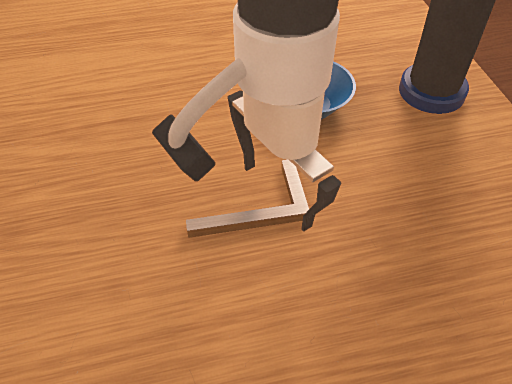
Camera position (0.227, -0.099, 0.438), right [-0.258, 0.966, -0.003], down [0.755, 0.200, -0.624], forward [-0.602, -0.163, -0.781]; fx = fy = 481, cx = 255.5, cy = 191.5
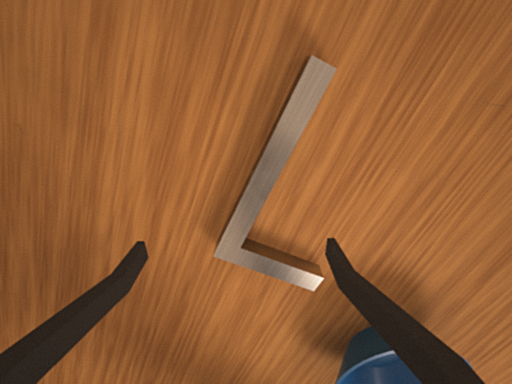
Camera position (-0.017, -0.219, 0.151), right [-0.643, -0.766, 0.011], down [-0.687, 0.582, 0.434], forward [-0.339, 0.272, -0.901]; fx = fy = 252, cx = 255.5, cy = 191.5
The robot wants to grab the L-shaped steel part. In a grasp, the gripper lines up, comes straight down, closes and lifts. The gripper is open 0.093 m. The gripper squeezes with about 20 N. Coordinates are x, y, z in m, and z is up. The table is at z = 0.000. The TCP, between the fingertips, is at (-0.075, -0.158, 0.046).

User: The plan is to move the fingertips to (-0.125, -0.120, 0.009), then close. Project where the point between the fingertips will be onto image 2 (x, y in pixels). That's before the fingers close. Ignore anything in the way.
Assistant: (244, 283)

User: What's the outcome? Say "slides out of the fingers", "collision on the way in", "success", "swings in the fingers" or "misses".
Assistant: collision on the way in
